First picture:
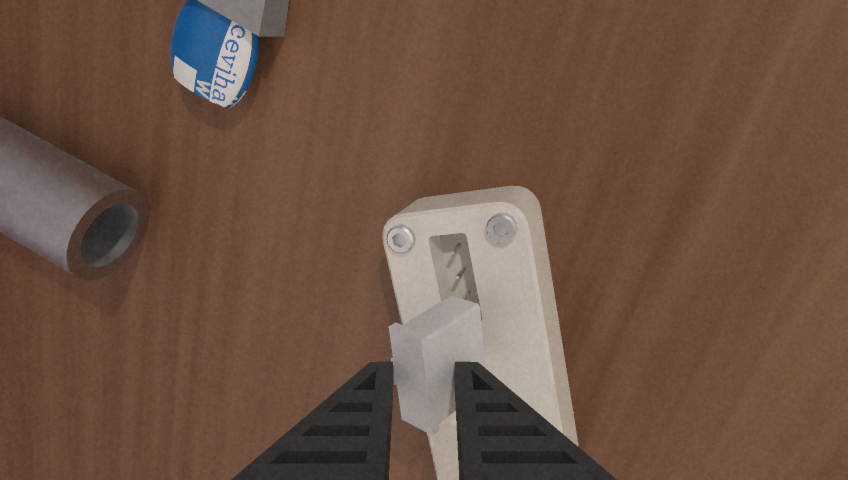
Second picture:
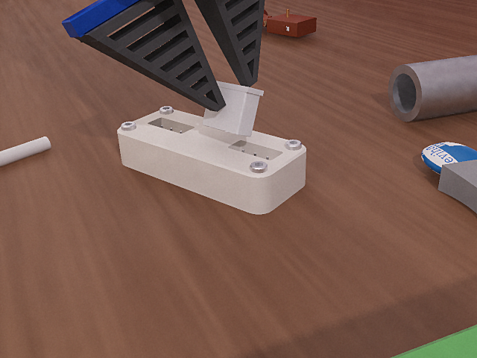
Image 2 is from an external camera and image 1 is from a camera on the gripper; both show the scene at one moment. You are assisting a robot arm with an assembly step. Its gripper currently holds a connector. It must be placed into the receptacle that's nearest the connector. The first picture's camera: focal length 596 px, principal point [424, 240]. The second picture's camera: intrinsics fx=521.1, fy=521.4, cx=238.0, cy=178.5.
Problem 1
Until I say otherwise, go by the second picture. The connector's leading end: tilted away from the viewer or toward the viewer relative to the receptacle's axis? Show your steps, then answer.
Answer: If it were straight, the connector would be seen about 67° from end-on
It's seen about 87° from end-on
Its tail end leans 87 - 67 = 20° away from the viewer, so its leading end points toward the viewer
Answer: toward

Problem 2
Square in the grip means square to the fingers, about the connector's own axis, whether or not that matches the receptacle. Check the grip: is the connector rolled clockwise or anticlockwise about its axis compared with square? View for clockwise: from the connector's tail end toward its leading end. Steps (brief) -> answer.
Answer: Across its leading end, its midline runs from [208, 126] to [244, 136]
Square in the fingers, that would run from [211, 126] to [241, 135]
So it's rolled about 8° anticlockwise
Answer: anticlockwise

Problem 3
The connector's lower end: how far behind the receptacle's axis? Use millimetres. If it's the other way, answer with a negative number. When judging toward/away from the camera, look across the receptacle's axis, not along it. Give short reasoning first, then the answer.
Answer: The second picture: leading end at [225, 130], receptacle at [255, 149]
The first picture: leading end at [469, 341], receptacle at [455, 279]
Let g be the gap along the axis, d the offset away from the second picture's camera, and s the offset to the right in the second picture
s ≈ -11.4 mm
In the second picture it looks 7.8 mm out along the axis: 0.91 g + 0.42 d + 0.01 s = 7.8
In the first picture it looks 8.8 mm out along the axis: 0.46 g + 0.88 d - 0.08 s = 8.8
Solving: g = 6.0 mm, d = 5.8 mm
Answer: 5.8

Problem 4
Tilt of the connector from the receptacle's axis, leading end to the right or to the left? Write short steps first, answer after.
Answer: Leading end at [225, 130]
10 mm back along its center line: [231, 106]
If it were straight, that would be at [224, 107]
The difference has a component of 6.2 px to the right
At about 2.52 px/mm, that's 6.2 / 2.52 = 2.5 mm
Its tail end leans asin(2.5 / 10) = 14° that way, so its leading end points to the left
Answer: left

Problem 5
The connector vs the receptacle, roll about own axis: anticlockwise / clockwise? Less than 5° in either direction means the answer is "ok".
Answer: clockwise
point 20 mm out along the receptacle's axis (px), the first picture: [426, 316]
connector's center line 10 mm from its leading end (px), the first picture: [439, 362]
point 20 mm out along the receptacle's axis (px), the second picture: [254, 102]
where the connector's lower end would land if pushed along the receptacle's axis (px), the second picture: [226, 144]
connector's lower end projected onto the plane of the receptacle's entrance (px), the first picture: [476, 329]
